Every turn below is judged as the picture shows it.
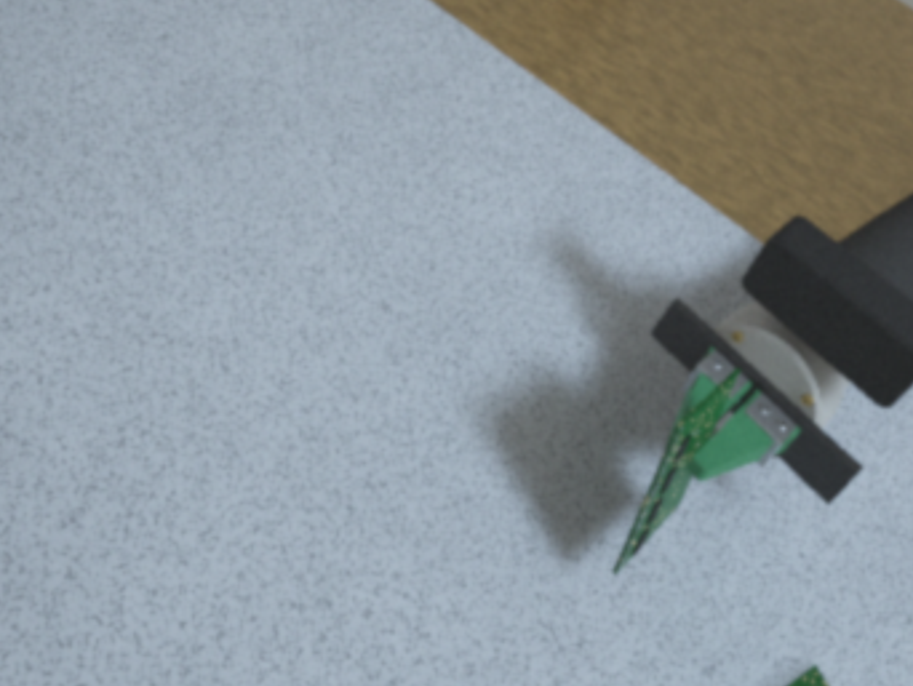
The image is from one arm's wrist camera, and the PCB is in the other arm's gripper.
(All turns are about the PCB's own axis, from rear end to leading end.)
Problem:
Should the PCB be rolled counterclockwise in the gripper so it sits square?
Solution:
No
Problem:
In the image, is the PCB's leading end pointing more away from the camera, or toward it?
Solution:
Toward
